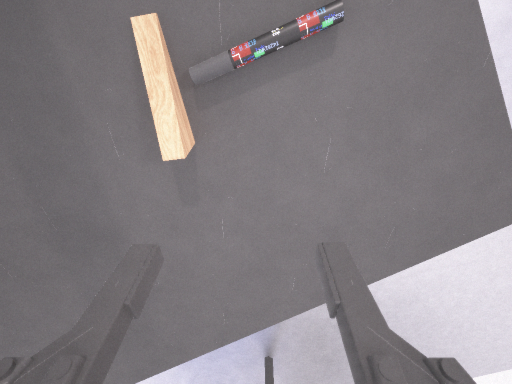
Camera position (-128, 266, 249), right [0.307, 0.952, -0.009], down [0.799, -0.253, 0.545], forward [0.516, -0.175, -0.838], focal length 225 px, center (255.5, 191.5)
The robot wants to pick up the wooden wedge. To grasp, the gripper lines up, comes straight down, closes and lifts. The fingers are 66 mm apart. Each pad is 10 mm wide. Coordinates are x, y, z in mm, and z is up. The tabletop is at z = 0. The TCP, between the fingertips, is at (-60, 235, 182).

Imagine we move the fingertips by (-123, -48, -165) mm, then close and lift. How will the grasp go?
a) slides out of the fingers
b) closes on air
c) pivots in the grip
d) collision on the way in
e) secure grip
b

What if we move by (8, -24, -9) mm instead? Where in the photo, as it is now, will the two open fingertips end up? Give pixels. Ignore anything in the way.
(135, 257) and (266, 256)

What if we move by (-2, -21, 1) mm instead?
(116, 260) and (266, 258)

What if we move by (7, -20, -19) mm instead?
(149, 241) and (273, 239)

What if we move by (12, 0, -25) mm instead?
(190, 231) and (309, 230)
